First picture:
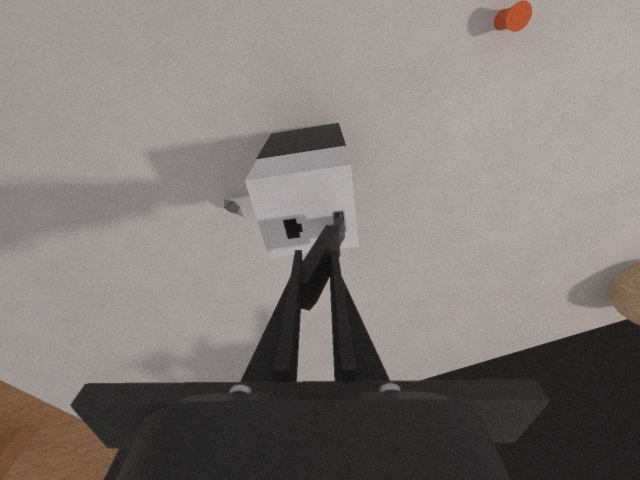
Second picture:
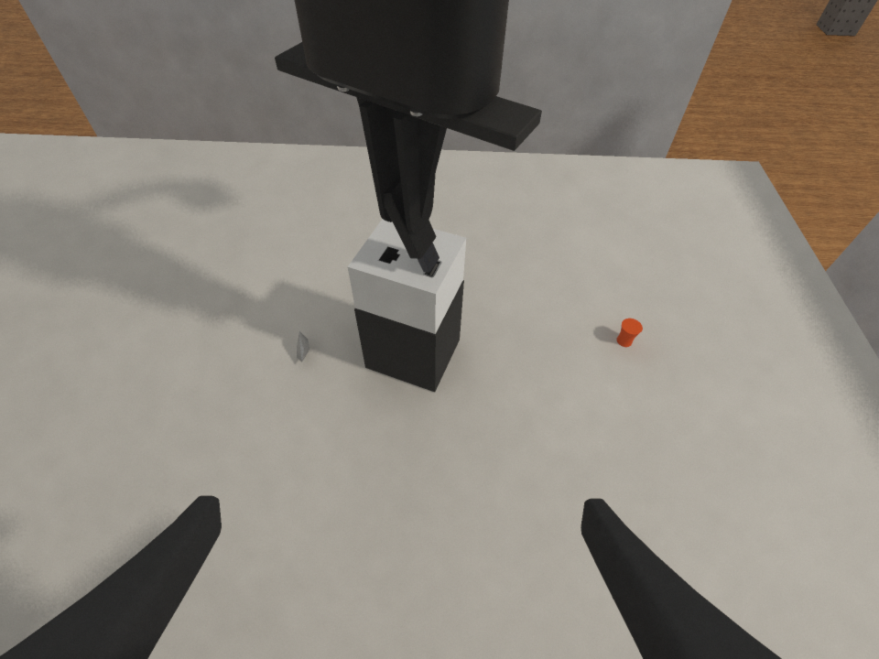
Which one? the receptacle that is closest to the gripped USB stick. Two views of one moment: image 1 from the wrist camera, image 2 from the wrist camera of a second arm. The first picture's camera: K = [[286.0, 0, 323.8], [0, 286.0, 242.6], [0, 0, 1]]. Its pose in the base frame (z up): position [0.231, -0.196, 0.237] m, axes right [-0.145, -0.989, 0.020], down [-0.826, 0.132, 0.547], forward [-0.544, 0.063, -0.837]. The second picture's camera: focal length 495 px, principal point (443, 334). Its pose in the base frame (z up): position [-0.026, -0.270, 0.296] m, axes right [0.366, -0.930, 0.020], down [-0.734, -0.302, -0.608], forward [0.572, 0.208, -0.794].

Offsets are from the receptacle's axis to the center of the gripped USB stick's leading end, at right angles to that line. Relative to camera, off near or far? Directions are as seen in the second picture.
Near

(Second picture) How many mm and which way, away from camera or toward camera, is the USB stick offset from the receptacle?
1.3 mm toward the camera.

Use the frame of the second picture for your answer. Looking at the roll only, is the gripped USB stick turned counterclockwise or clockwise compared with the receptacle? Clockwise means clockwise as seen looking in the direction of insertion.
Clockwise

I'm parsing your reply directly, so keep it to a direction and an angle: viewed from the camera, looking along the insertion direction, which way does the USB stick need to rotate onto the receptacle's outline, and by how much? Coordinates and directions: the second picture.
counterclockwise 5°

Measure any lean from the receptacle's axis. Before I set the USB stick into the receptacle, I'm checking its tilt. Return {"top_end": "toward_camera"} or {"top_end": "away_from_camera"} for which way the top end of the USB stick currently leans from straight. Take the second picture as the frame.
{"top_end": "away_from_camera"}

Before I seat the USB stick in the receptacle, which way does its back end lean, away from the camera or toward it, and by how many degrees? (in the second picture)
Away from the camera, by 8 degrees.

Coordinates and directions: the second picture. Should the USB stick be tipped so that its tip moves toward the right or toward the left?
Its tip should move toward the left.

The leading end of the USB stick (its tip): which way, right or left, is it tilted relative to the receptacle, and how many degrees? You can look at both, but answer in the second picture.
Right, 21°

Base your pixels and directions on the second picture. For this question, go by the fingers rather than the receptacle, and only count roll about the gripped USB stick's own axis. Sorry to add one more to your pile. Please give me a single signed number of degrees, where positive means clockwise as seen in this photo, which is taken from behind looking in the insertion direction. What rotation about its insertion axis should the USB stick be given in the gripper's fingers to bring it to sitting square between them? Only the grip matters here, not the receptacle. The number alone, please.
5

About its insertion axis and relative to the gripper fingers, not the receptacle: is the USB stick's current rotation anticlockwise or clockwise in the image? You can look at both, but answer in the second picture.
anticlockwise

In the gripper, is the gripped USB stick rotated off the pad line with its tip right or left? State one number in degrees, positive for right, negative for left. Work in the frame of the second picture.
+21
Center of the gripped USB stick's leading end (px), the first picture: (340, 227)
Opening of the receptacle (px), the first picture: (339, 222)
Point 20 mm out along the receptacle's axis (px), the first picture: (342, 242)
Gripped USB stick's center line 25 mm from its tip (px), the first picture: (324, 256)
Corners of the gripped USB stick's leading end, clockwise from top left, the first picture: (336, 217), (344, 218), (345, 237), (337, 236)
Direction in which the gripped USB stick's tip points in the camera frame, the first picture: [0.35, -0.57, 0.74]
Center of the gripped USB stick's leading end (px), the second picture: (431, 264)
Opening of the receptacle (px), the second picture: (432, 268)
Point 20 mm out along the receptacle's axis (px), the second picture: (432, 240)
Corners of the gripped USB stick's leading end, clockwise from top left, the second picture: (433, 257), (440, 257), (430, 272), (423, 272)
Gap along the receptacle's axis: 0.37 cm
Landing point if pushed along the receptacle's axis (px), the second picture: (431, 269)
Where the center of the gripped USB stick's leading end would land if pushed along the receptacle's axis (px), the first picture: (340, 224)

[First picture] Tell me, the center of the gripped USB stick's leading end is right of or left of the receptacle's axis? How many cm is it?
0.01 cm right

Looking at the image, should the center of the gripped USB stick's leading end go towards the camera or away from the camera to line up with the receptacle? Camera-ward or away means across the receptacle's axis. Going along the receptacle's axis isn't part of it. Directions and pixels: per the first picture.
Towards
